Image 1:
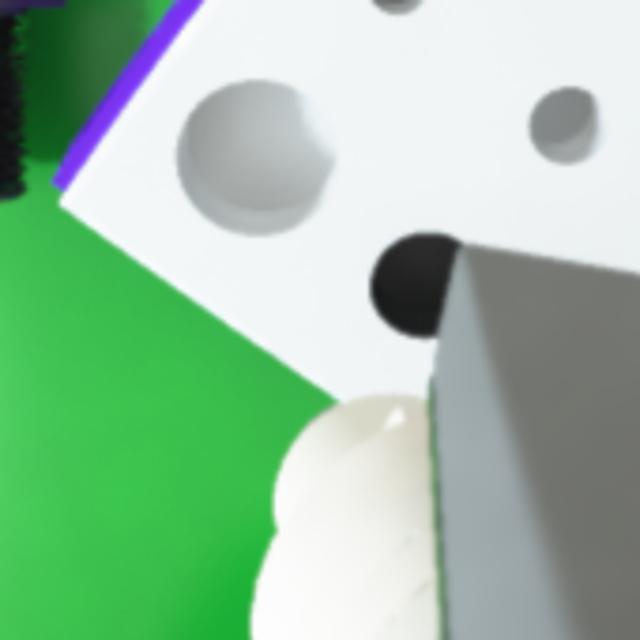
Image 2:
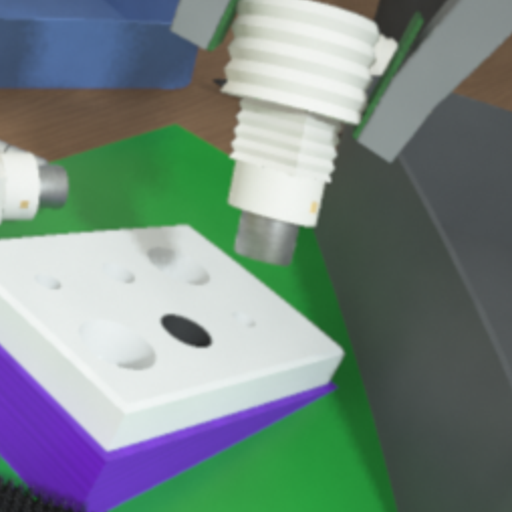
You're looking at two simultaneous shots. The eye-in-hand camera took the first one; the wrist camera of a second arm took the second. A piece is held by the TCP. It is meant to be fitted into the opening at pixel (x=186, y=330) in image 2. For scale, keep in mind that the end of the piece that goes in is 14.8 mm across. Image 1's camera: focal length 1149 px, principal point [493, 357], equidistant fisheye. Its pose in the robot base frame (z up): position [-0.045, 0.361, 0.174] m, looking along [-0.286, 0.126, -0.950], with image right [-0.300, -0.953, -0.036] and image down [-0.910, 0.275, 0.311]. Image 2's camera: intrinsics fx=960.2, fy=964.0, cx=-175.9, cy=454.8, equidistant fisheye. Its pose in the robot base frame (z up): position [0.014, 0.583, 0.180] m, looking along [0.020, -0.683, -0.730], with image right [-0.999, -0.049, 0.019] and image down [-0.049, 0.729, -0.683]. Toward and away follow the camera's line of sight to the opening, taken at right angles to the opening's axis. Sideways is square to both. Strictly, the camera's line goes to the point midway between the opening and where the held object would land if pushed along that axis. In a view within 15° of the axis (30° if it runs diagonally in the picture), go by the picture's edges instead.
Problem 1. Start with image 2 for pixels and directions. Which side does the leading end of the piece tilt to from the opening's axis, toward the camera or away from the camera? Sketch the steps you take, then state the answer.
If it were straight, the piece would be seen about 70° from end-on
It's seen about 83° from end-on
Its tail end leans 83 - 70 = 13° away from the camera, so its leading end points toward the camera
So: toward
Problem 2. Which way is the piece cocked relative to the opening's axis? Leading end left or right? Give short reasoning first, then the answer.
Leading end at [262, 257]
50 mm back along its center line: [301, 60]
If it were straight, that would be at [342, 76]
The difference has a component of 44.9 px left
At about 4.24 px/mm, that's 44.9 / 4.24 = 10.6 mm
Its tail end leans asin(10.6 / 50) = 12° that way, so its leading end points right
So: right
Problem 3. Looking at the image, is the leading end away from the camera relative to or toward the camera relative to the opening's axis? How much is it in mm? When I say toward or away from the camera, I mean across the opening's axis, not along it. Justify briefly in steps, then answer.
Image 2: leading end at [262, 257], opening at [186, 330]
Image 1: leading end at [354, 460], opening at [427, 286]
Let g be the gap along the axis, d the offset away from image 2's camera, and s the offset to the right in image 2
s ≈ 9.7 mm
In image 2 it looks 25.0 mm out along the axis: 0.9 g + 0.43 d - 0.01 s = 25.0
In image 1 it looks -11.3 mm across the axis (right is positive): 0.94 d - 0.34 s = -11.3
Solving: g = 32.0 mm, d = -8.5 mm
So: toward, 8.5 mm
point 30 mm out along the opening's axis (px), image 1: [444, 387]
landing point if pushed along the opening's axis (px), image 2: [212, 359]
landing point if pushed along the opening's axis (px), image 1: [353, 342]
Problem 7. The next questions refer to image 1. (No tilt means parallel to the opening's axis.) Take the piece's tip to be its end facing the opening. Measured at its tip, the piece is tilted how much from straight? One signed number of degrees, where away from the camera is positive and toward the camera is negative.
+9°
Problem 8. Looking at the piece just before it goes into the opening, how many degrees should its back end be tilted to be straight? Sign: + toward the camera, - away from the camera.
-9°
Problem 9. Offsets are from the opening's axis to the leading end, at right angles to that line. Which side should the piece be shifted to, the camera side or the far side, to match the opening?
The camera side, 7.3 mm.
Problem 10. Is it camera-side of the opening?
No.
